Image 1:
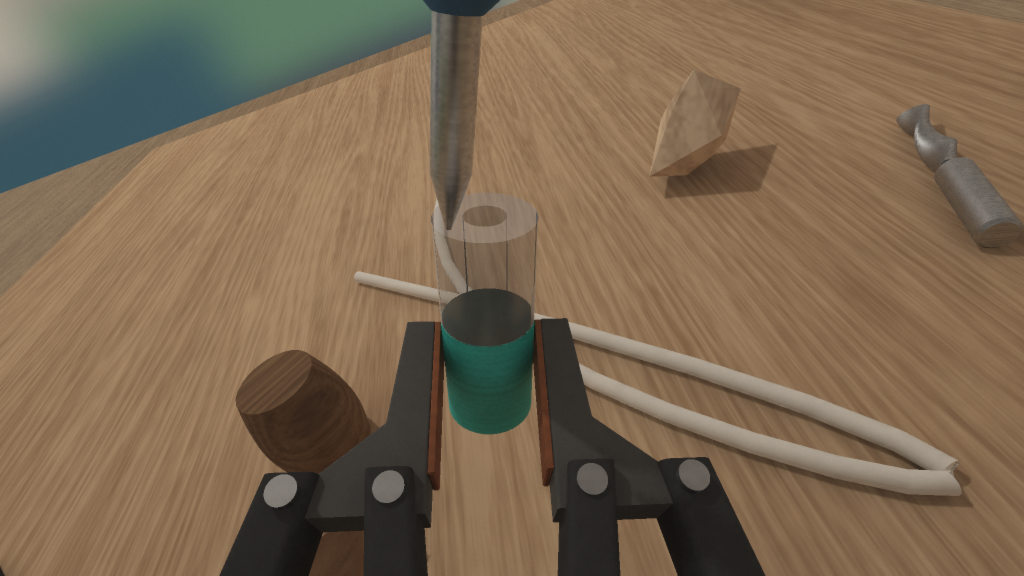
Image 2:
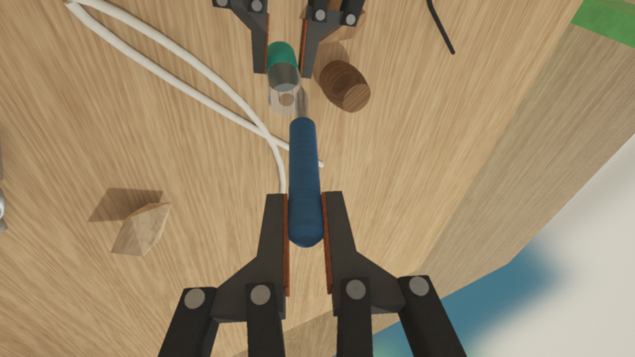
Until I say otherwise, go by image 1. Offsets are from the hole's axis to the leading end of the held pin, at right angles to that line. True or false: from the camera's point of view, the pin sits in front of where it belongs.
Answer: True
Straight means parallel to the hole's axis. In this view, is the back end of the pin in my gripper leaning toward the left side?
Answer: No
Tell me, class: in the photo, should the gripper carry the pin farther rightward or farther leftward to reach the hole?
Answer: It should carry it farther rightward.
